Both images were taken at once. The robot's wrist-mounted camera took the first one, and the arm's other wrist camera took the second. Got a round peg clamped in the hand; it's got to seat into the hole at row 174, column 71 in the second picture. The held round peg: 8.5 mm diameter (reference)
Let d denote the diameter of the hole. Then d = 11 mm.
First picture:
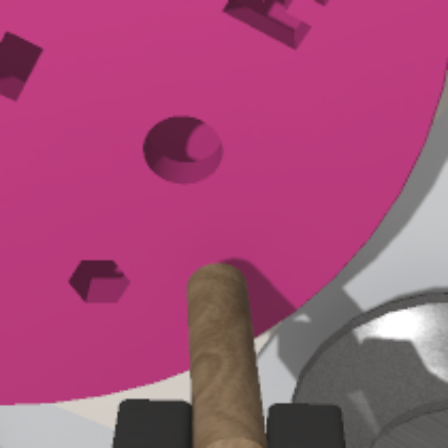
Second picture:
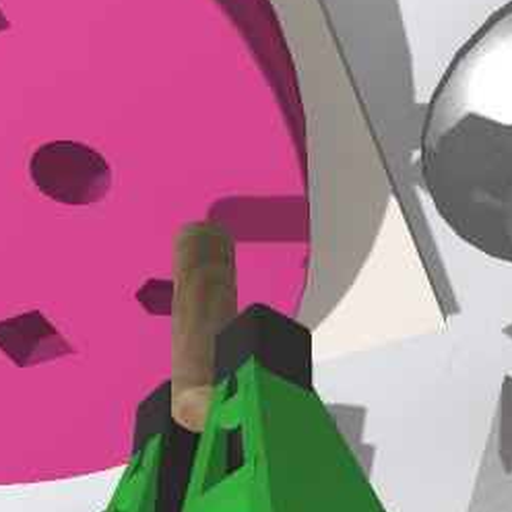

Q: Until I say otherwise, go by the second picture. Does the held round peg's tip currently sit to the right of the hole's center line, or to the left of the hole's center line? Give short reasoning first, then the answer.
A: Tip at [204, 240], hole at [71, 174]
Gap along the axis ≈ 4.6 mm
Pushed straight in, it lands at [205, 218]
Its miss has a component of 139.0 px right
Scale that way ≈ 7.24 px/mm
Offset = 139.0 / 7.24 = 19.2 mm
Answer: Right

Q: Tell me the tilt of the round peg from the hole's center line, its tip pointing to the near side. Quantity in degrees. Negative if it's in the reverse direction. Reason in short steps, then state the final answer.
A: If it were straight, the round peg would be seen about 43° from end-on
It's seen about 39° from end-on
Its tail end leans 43 - 39 = 4° to the near side, so its tip points to the far side
Answer: -4

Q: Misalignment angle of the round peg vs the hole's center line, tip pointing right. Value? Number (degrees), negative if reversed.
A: -2

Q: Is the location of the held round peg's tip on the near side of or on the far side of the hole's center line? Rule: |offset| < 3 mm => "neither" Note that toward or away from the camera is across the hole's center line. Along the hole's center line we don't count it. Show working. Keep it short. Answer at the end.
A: The second picture: tip at [204, 240], hole at [71, 174]
The first picture: tip at [216, 282], hole at [182, 150]
Let g be the gap along the axis, d the offset away from the second picture's camera, and s the offset to the right in the second picture
s ≈ 19.2 mm
In the second picture it looks 4.3 mm out along the axis: 0.65 g + 0.76 d - 0.09 s = 4.3
In the first picture it looks 7.0 mm across the axis (right is positive): -0.84 d + 0.54 s = 7.0
Solving: g = 4.6 mm, d = 4.0 mm
Answer: Far side
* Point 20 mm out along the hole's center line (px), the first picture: [172, 239]
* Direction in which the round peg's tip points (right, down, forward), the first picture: [-0.07, -0.44, 0.90]
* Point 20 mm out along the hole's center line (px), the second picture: [51, 279]
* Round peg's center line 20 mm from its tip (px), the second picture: [205, 340]
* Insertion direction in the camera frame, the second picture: [0.00, -0.82, 0.58]
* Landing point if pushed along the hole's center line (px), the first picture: [217, 262]
